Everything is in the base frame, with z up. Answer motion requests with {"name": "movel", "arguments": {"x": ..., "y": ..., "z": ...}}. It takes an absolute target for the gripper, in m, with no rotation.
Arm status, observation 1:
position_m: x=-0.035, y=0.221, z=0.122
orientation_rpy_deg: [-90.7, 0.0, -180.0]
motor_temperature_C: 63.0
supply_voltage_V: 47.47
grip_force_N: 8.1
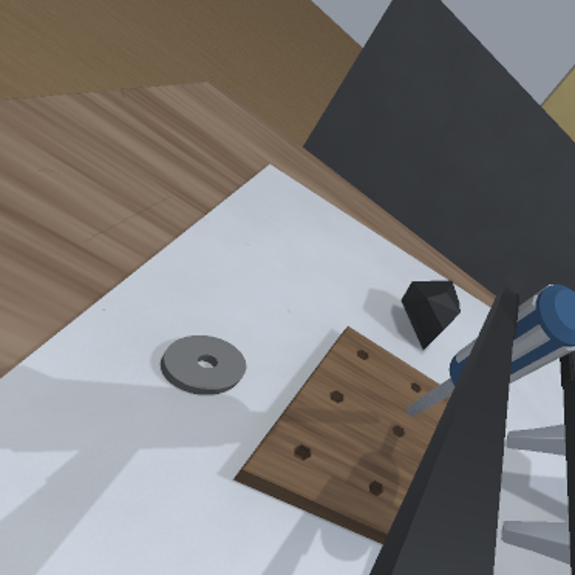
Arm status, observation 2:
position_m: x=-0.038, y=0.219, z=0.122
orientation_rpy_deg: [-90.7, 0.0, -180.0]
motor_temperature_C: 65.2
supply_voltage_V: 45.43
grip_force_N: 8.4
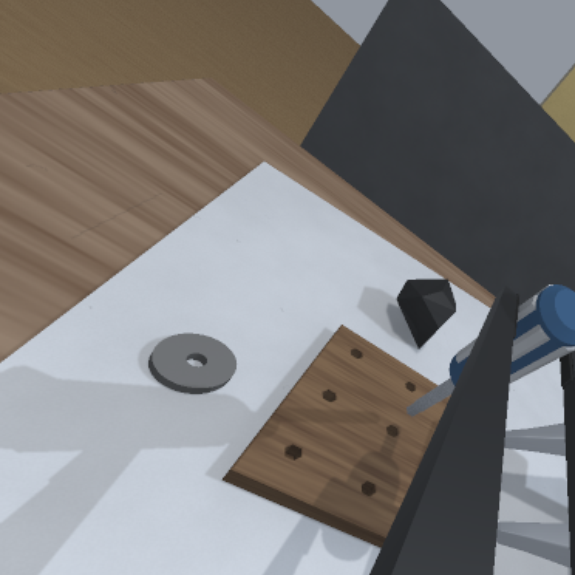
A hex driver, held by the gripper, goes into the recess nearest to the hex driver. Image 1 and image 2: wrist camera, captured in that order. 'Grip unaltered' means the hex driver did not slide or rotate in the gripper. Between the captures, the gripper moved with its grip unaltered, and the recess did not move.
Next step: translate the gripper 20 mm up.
{"name": "movel", "arguments": {"x": -0.038, "y": 0.219, "z": 0.142}}
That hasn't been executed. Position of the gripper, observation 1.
x=-0.035, y=0.221, z=0.122
